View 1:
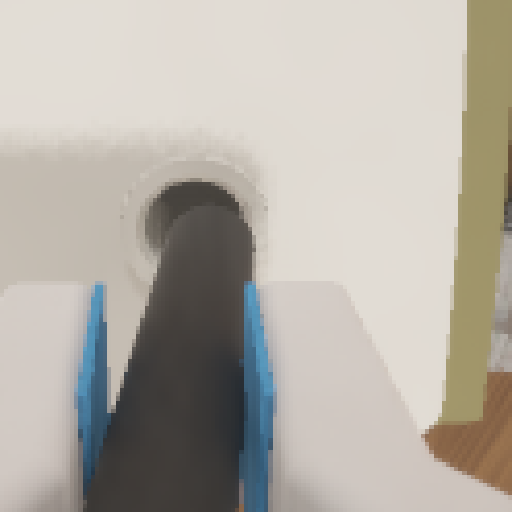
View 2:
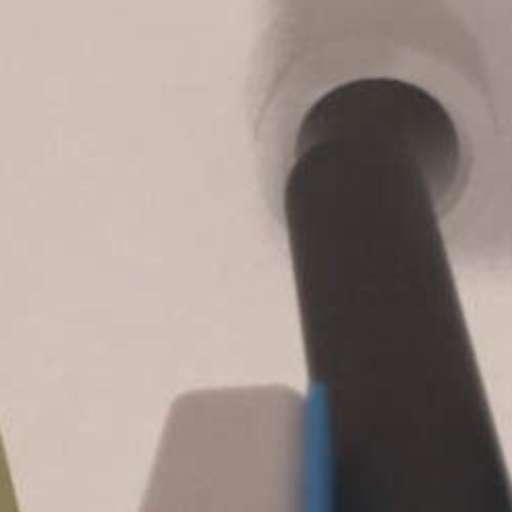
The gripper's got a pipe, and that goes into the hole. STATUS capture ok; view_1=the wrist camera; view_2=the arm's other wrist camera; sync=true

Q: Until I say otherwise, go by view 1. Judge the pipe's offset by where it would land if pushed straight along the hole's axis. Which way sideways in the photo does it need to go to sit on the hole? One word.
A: left
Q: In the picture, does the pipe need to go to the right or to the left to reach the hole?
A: It needs to go to the left.
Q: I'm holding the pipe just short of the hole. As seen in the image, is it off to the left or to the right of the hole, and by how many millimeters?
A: To the right, 1.6 mm
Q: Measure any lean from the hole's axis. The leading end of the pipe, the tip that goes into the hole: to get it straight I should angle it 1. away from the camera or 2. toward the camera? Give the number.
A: 2
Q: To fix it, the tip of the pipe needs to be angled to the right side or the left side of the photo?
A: It needs to be angled to the left side.
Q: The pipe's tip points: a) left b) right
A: b
